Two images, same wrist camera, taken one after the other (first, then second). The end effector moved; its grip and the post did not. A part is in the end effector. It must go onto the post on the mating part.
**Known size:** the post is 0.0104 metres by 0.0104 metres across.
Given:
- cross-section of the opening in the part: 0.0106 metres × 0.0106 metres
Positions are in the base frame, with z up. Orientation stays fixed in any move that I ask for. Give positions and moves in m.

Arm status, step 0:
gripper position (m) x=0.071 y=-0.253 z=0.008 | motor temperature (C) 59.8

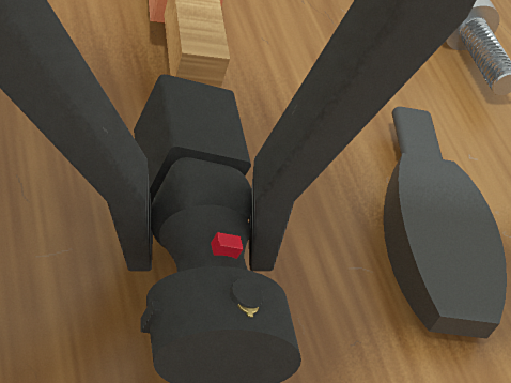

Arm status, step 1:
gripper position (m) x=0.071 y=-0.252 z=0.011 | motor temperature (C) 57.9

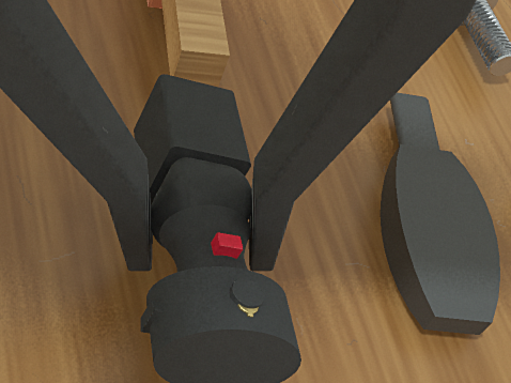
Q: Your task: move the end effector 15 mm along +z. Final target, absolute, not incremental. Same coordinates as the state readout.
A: x=0.071 y=-0.252 z=0.026
